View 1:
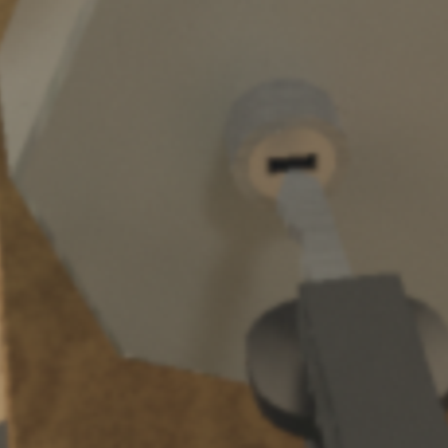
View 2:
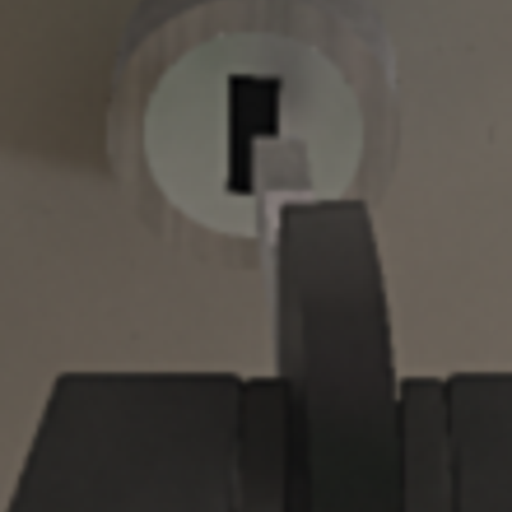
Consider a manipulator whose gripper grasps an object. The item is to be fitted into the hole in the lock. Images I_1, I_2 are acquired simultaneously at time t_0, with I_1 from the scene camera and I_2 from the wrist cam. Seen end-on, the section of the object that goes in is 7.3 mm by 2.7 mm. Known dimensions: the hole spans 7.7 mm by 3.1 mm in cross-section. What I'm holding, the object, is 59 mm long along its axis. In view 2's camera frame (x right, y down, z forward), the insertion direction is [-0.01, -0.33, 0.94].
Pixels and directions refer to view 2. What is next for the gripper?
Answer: Tilt the object's back end 4° to the left, pivoting on its tip. Shift the object 1.4 mm to the left and 1.0 mm away from the viewer. Then push it straight in.
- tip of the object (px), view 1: [291, 179]
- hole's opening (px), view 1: [291, 164]
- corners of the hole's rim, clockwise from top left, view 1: [266, 157], [317, 153], [317, 170], [266, 174]
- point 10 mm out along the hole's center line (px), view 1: [303, 203]
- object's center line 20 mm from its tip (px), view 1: [316, 254]
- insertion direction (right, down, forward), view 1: [-0.10, -0.54, 0.84]
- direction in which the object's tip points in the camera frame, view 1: [-0.10, -0.48, 0.87]
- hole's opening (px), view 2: [253, 135]
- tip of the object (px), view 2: [276, 153]
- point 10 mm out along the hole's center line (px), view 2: [251, 197]
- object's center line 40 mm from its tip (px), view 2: [325, 465]
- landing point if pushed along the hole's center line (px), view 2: [276, 119]
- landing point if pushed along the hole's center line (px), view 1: [285, 157]

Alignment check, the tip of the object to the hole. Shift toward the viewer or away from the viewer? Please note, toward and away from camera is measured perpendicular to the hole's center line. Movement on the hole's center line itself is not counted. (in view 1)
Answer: away

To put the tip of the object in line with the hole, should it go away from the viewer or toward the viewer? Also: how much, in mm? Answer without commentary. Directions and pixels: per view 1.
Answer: away, 1.6 mm
